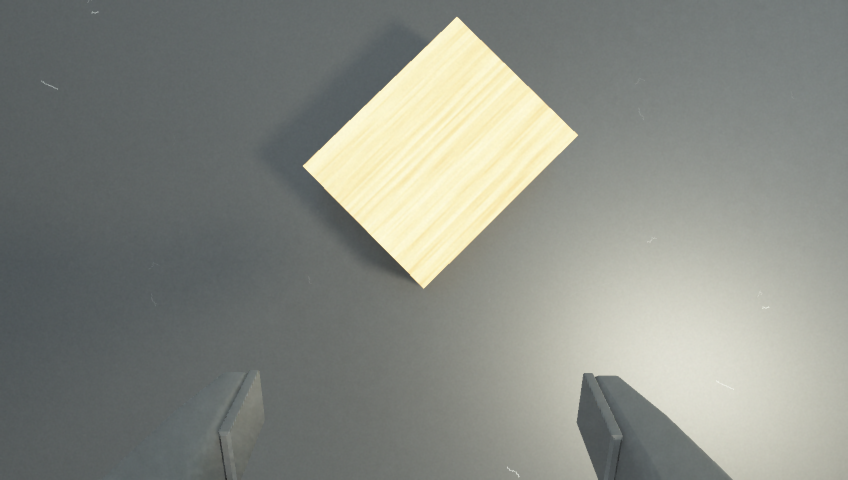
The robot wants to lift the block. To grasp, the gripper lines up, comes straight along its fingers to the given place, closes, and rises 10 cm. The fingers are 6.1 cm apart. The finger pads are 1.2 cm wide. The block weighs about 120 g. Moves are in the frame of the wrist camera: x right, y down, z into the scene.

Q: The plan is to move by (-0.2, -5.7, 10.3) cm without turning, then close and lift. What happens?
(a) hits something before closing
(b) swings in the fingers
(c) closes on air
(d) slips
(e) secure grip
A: a
